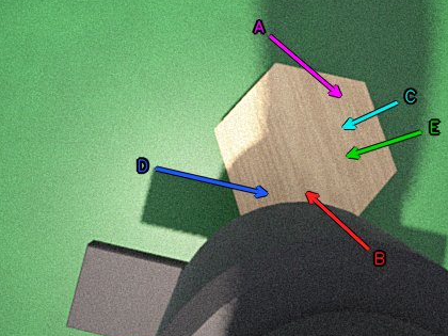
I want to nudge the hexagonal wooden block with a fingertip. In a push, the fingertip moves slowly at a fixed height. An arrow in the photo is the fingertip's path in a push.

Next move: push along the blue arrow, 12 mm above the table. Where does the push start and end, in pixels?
From [156, 168] to [265, 193]

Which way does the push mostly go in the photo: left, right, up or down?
right

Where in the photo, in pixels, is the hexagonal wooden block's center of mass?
[299, 149]

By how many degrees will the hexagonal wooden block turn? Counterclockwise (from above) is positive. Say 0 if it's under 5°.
25
